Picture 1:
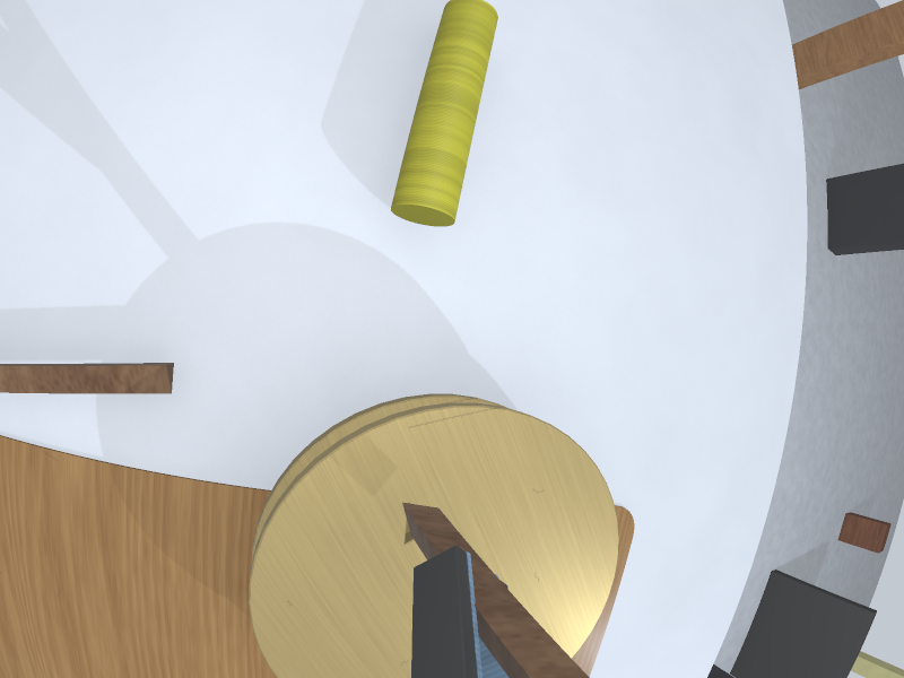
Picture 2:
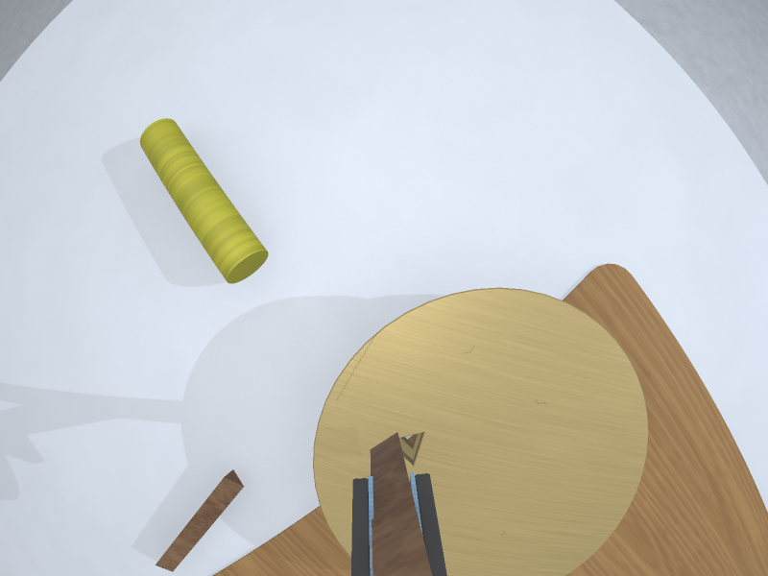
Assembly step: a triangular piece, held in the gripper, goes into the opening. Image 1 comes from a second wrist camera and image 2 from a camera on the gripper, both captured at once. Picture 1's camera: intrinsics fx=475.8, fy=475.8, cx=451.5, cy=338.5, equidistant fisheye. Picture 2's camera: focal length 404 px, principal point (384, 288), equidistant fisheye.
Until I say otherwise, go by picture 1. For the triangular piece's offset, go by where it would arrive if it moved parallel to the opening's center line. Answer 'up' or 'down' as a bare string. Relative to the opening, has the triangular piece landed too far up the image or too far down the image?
up
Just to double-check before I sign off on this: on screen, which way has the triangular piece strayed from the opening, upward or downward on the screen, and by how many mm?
Upward, 5.0 mm
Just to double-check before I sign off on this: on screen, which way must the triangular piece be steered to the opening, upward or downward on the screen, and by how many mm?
Downward, 5.0 mm
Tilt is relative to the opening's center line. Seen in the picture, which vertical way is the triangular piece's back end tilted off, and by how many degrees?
Down, 5.4°
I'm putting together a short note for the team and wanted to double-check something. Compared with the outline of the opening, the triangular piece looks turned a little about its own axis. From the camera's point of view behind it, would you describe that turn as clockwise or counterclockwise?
Counterclockwise
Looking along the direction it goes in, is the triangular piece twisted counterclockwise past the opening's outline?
Yes.
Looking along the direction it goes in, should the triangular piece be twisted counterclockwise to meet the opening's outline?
No.
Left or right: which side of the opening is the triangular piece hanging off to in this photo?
left
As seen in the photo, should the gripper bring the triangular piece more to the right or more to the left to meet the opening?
It should bring it more to the right.
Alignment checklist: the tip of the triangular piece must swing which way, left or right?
right
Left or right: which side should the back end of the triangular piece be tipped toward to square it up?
Left
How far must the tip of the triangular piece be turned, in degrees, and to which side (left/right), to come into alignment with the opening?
2.1 degrees, right
